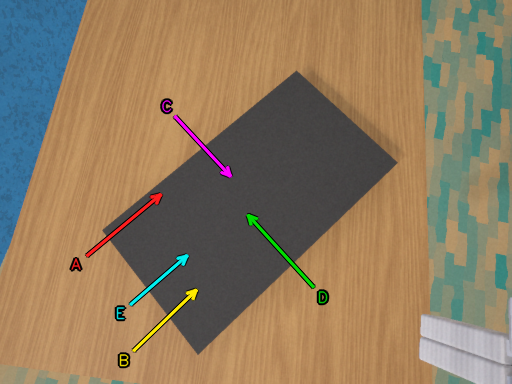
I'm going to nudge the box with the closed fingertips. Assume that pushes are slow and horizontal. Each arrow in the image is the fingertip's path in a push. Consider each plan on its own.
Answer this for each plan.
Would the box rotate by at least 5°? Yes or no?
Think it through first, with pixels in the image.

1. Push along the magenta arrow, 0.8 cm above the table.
Center of mass: (253, 199)
Path: (175, 116) to (230, 175)
Looking along the push, its line passes 0.1 cm right of the center of mass.
That leaves almost no lever to turn it.
Answer: No

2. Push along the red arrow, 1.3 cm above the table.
Center of mass: (253, 199)
Path: (87, 255) to (160, 194)
Looking along the push, its line passes 5.5 cm left of the center of mass.
Pushing on the left turns it clockwise.
Answer: Yes

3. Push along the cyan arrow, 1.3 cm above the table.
Center of mass: (253, 199)
Path: (130, 304) to (186, 256)
The line of the push goes through the center of mass.
That leaves almost no lever to turn it.
Answer: No
